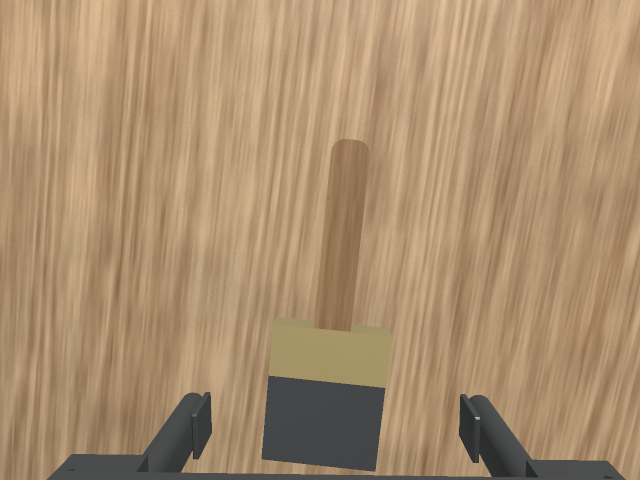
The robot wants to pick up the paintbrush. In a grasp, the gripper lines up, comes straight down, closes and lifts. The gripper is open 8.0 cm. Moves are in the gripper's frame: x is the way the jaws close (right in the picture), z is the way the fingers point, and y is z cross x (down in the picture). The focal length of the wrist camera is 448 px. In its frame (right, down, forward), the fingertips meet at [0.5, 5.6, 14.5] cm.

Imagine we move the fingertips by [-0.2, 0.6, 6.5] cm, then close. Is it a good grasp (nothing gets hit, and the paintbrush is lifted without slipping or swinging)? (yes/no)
no

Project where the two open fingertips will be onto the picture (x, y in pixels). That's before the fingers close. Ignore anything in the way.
[245, 355] and [415, 356]

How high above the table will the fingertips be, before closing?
2.0 cm

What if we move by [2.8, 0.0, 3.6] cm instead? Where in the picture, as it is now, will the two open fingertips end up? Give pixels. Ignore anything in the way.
[305, 368] and [505, 369]

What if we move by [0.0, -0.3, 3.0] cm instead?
[232, 365] and [437, 366]
